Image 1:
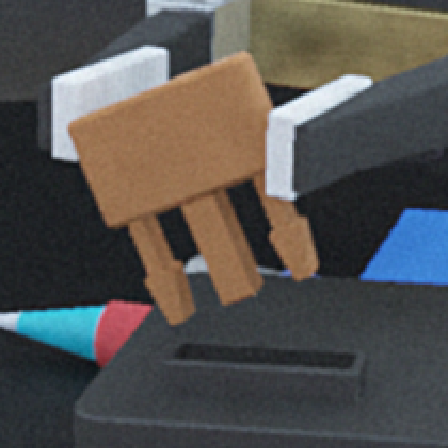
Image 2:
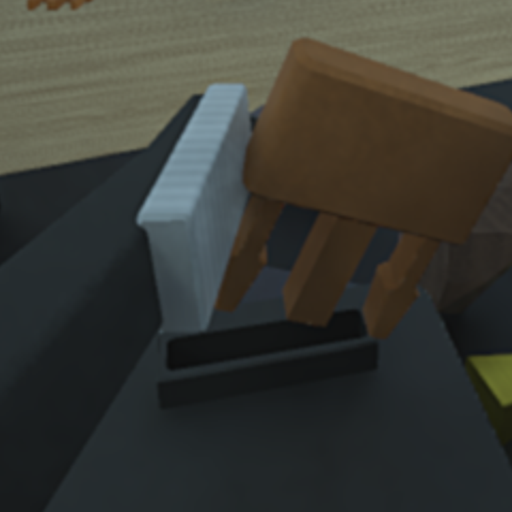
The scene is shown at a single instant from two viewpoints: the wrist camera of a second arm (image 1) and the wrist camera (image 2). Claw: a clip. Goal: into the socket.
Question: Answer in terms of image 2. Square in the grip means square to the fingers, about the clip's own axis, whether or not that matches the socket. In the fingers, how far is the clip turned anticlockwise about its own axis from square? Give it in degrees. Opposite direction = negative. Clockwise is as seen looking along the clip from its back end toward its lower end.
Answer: 14

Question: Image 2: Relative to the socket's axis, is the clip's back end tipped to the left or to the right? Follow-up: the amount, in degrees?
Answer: 23° right

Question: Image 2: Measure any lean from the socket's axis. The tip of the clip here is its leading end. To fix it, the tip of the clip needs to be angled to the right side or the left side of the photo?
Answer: It needs to be angled to the right side.

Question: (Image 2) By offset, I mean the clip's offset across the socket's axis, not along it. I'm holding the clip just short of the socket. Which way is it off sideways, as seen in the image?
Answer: Right.

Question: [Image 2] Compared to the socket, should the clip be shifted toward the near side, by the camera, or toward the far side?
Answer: Toward the far side, 5 mm.

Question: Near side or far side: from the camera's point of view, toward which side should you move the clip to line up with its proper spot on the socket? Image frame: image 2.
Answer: Far side
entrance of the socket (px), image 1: (265, 355)
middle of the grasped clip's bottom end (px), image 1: (244, 295)
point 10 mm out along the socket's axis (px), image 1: (264, 302)
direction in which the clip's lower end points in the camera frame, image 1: [0.38, 0.92, 0.08]
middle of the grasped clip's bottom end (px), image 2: (302, 310)
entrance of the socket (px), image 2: (268, 337)
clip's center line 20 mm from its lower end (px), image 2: (355, 205)
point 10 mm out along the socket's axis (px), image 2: (266, 288)
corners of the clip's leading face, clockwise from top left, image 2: (213, 278), (378, 310), (387, 340), (213, 309)
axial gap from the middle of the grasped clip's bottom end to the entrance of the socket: 9 mm
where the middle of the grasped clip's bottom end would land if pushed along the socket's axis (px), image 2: (303, 355)
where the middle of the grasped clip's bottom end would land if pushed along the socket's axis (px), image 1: (245, 343)
